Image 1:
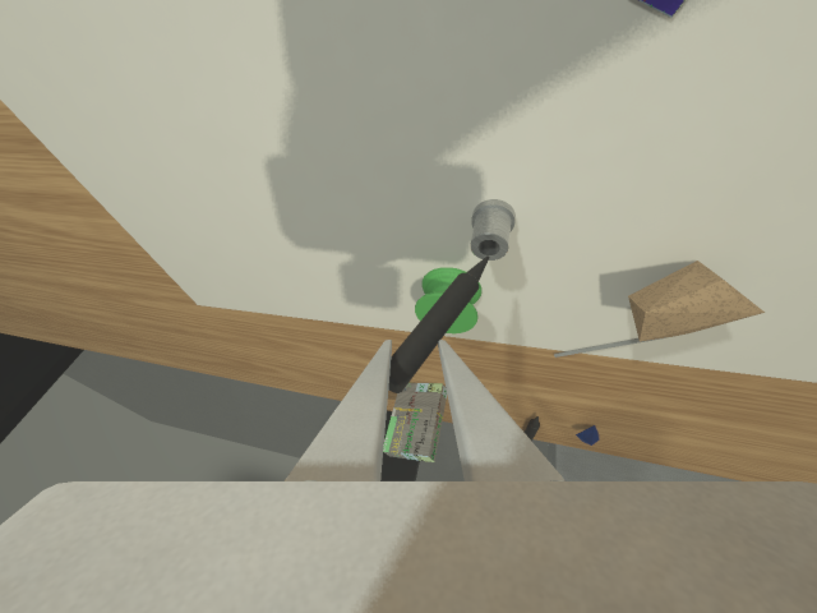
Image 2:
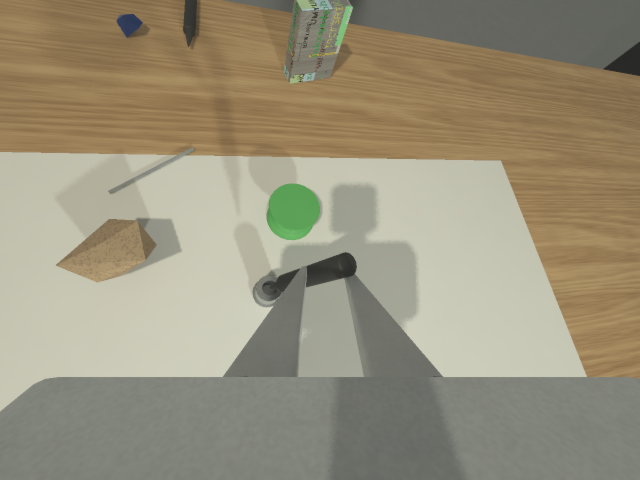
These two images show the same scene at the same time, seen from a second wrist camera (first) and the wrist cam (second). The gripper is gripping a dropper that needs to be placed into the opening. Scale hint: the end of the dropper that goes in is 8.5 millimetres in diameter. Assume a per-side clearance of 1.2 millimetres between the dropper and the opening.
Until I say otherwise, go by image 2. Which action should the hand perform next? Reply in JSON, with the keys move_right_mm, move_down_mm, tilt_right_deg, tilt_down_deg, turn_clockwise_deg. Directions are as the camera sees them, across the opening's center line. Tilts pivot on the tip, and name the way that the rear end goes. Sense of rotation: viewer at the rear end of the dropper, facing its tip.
{"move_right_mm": 0.1, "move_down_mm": -1.1, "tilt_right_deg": -21, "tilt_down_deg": 0, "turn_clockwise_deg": 0}
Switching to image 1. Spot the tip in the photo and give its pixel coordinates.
(487, 257)
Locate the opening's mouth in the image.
(489, 247)
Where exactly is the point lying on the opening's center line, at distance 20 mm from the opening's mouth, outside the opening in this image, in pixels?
(484, 276)
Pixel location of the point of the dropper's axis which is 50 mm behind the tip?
(434, 325)
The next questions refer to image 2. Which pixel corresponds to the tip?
(270, 287)
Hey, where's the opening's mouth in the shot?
(269, 287)
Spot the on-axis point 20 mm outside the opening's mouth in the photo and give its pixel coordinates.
(272, 283)
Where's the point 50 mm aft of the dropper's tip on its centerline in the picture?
(310, 275)
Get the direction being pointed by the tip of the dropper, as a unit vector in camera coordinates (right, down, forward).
[-0.58, 0.28, 0.77]
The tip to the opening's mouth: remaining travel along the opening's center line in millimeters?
8.0 mm
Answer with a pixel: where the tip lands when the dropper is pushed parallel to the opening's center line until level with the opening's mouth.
(269, 289)
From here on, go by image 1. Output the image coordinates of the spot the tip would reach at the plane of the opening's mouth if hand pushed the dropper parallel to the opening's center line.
(489, 246)
